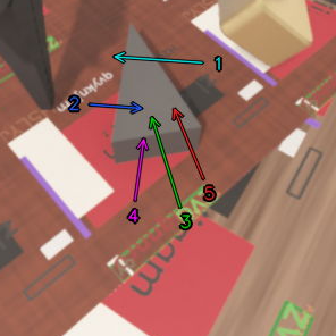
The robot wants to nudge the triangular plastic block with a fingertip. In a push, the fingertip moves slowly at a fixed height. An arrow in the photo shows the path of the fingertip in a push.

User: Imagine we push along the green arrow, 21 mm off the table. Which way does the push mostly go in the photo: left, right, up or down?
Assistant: up

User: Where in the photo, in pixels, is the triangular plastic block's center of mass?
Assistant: (147, 105)

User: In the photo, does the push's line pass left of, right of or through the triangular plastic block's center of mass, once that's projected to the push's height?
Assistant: Through it

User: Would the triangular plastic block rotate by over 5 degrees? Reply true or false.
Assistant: false
